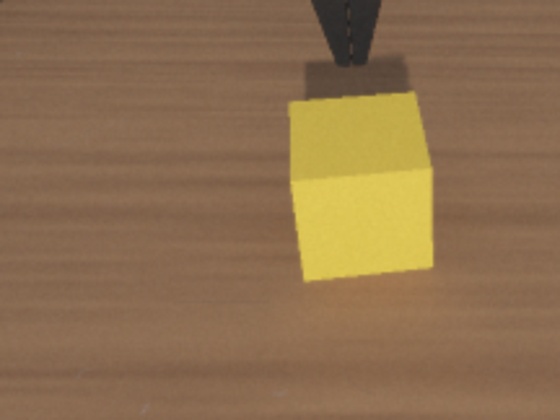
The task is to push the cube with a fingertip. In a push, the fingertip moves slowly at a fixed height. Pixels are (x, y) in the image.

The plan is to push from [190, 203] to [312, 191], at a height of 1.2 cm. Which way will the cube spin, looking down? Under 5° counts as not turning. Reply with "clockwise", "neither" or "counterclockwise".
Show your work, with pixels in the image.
In the image, it goes mostly right.
The center of mass is at [360, 184]. Projected to the push's height, it's at [361, 188].
The push's line passes through the center of mass.
Pushing right, through the center of mass, slides it with almost no turn.
Answer: neither
